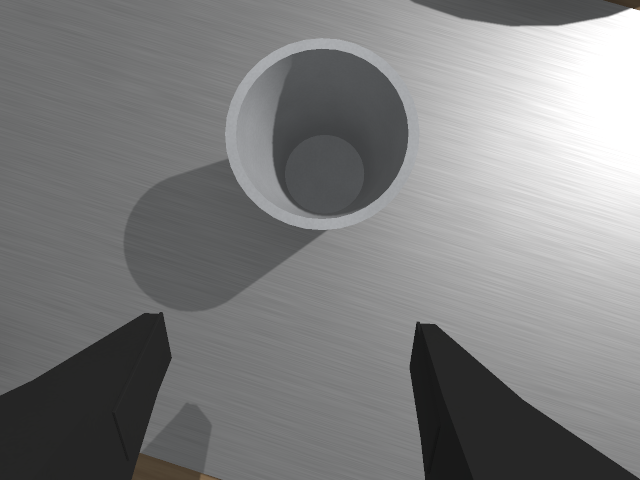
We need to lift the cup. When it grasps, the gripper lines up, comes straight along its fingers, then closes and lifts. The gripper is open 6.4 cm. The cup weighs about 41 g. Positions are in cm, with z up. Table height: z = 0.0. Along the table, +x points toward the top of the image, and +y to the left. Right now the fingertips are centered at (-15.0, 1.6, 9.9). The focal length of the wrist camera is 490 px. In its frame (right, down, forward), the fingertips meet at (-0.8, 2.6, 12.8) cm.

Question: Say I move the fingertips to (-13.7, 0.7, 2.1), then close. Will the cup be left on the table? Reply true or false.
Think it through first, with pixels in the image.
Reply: Open fingertips: (251, 277) and (403, 282)
Their height above the table: 2.1 cm
Way in: clear.
Between the pads: nothing. They close 1.9 cm to the side of it.
Answer: true

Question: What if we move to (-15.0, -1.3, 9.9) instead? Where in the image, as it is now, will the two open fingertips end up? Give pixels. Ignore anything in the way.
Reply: (278, 335) and (525, 345)

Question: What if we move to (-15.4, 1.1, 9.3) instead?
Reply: (190, 345) and (426, 354)
